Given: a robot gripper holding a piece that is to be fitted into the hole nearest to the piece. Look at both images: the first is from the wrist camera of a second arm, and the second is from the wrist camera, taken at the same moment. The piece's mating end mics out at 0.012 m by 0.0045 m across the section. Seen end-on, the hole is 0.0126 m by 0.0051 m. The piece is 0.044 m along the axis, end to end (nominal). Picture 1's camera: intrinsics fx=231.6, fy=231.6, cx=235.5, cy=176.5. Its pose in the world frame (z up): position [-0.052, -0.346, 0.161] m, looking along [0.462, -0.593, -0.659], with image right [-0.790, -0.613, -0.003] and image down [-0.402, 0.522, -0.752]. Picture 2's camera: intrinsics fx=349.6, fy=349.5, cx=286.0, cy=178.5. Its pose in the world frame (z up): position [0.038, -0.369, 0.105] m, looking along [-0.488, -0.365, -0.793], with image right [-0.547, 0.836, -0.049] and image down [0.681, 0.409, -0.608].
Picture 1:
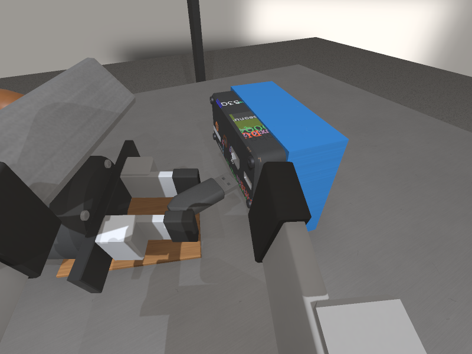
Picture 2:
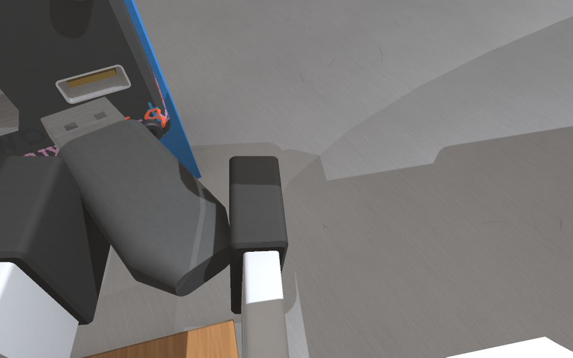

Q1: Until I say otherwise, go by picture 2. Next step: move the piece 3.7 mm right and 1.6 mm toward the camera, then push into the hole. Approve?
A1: Not yet. Tilt the piece's back end 18.4° left and 6.4° away from the camera, pivoting on its tip. Roll it 9.5° counterclockwise, as seen from its back end. Then make that move, and push it straight in.
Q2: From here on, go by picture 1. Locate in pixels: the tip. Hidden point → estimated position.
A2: (232, 179)
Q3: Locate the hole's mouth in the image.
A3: (247, 180)
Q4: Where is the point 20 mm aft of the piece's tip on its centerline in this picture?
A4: (206, 193)
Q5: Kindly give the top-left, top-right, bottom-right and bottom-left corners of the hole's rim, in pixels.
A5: (244, 171), (251, 183), (251, 189), (244, 177)
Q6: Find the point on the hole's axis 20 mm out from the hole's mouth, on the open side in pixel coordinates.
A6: (217, 187)
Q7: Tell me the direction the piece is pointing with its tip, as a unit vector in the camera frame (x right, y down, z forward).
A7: [0.79, -0.42, 0.46]
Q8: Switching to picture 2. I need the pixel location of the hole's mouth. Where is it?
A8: (94, 84)
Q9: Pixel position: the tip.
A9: (77, 115)
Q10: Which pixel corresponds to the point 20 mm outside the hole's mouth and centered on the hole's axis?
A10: (104, 147)
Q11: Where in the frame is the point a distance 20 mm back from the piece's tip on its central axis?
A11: (125, 173)
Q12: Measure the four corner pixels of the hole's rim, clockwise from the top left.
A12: (56, 83), (120, 65), (129, 85), (70, 102)
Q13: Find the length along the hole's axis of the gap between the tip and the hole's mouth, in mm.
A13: 8.6 mm
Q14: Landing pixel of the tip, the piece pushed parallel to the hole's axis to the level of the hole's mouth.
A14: (75, 90)
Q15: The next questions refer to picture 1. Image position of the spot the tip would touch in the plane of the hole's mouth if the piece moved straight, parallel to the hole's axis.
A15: (245, 176)
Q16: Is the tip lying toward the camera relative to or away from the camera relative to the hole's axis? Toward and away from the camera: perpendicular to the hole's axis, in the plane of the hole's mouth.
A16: away
